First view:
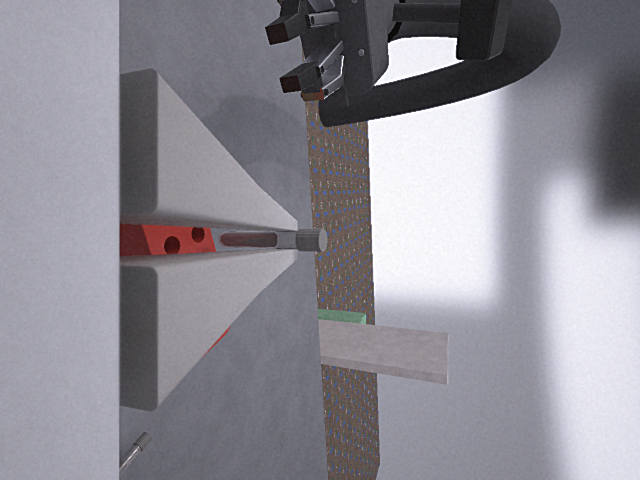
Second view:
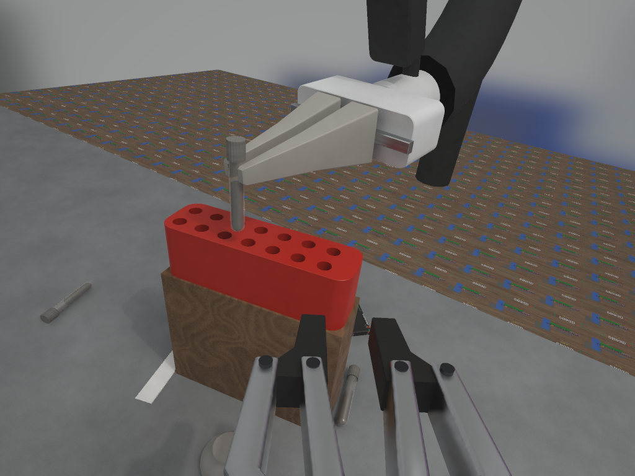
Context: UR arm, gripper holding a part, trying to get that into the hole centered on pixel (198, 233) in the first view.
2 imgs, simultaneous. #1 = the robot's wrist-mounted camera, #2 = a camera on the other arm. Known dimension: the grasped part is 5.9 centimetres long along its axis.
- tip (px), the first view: [220, 239]
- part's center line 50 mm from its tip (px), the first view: [305, 240]
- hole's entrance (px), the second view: [248, 242]
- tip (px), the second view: [237, 231]
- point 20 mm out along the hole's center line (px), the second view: [248, 215]
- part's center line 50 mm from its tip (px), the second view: [236, 155]
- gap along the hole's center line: 9.8 mm
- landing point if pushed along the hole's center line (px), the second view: [238, 244]
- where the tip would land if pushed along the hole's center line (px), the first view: [206, 239]
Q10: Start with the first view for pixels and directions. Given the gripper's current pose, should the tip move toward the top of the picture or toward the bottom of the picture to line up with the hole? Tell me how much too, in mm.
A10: up, 3.0 mm
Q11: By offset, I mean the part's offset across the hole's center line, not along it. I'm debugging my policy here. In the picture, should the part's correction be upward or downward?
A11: Upward
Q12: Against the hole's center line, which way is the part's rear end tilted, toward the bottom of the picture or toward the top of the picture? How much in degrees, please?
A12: down, 0.5°
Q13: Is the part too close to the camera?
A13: No.
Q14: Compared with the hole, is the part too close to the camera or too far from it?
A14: Too far
